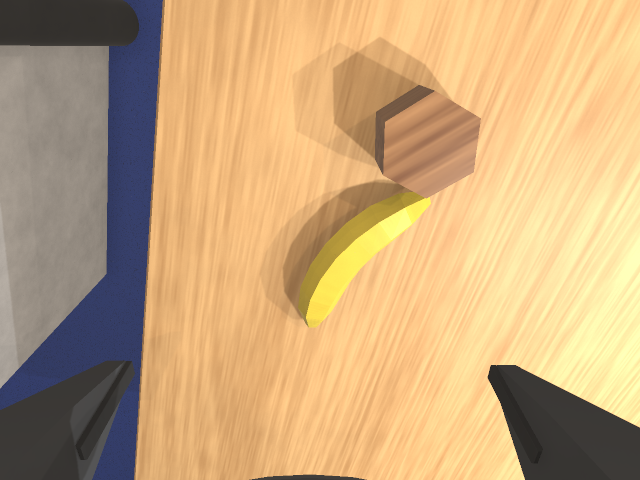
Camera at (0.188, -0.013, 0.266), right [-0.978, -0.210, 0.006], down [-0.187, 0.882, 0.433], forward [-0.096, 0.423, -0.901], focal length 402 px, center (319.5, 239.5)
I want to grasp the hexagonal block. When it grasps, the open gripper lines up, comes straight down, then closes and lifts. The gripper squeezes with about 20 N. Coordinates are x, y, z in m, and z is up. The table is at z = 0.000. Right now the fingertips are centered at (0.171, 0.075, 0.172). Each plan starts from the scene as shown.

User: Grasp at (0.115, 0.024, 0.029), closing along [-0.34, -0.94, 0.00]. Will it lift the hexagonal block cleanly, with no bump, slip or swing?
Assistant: Yes.

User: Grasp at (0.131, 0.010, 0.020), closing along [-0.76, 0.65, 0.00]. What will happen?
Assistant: It's held firmly, and lifts cleanly.

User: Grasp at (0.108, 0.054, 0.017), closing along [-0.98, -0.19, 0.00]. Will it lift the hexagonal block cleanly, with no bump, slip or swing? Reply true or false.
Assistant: false

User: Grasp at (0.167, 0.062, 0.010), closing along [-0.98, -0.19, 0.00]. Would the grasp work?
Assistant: No

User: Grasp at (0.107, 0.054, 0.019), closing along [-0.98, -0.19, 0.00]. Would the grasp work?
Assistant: No.

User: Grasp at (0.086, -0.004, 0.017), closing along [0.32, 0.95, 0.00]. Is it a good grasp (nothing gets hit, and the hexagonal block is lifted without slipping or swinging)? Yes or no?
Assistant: No

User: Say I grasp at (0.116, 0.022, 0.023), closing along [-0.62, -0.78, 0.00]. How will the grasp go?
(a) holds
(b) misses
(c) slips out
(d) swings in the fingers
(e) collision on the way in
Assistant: a

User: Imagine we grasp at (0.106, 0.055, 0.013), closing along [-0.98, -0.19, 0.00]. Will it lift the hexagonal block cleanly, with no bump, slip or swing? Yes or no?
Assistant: No

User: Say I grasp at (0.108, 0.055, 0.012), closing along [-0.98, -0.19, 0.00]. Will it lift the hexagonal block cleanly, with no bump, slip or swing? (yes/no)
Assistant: no

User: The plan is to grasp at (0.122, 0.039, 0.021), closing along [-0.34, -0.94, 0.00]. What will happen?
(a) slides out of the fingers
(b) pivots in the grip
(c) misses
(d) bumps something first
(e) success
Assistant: d
